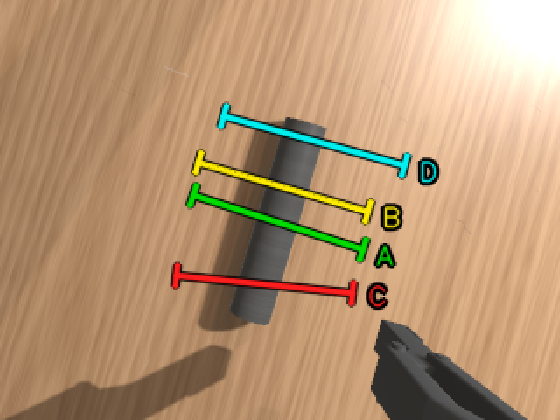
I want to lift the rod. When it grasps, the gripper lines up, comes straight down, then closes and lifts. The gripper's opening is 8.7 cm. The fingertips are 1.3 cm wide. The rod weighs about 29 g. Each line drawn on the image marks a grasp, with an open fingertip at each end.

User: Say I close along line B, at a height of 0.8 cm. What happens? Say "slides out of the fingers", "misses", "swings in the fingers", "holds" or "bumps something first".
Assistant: holds
